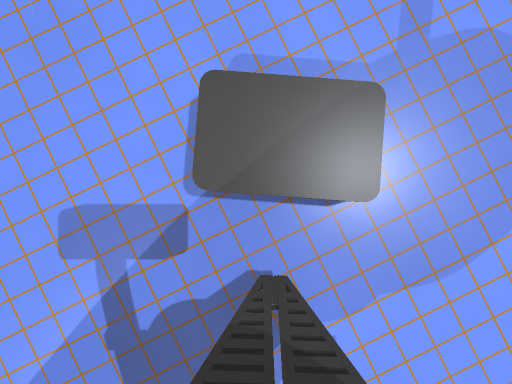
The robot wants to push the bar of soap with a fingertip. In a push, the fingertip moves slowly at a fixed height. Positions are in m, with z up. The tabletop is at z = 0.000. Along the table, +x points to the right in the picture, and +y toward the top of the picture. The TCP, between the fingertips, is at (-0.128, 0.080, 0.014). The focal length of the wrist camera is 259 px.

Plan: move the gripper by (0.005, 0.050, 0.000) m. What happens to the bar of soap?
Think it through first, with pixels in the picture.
The push goes from (273, 277) to (282, 173).
In the picture, it goes mostly up.
The center of mass is at (286, 141).
The push's line passes through the center of mass.
Pushing up, through the center of mass, slides it with almost no turn.
Answer: It slides along with almost no turn.
